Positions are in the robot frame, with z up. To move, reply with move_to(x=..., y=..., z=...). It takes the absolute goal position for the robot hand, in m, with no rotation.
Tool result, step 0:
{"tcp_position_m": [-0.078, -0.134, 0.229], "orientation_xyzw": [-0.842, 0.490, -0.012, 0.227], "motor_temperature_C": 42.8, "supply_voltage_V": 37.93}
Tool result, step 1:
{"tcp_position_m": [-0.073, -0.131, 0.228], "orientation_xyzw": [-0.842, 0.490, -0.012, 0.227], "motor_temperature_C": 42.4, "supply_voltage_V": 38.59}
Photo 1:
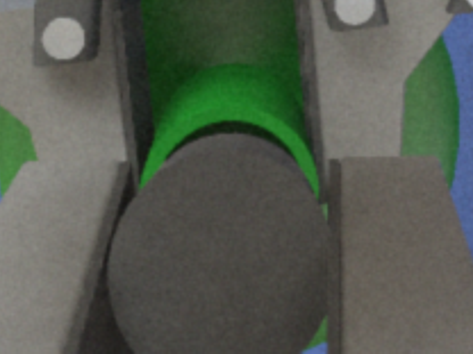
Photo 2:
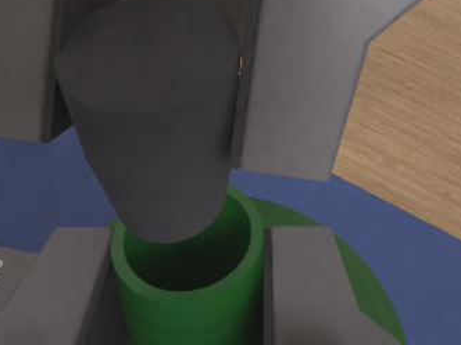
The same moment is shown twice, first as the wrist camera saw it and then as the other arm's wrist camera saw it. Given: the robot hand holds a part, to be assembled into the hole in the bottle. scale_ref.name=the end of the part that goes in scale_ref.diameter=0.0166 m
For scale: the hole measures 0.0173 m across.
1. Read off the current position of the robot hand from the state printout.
[-0.073, -0.131, 0.228]
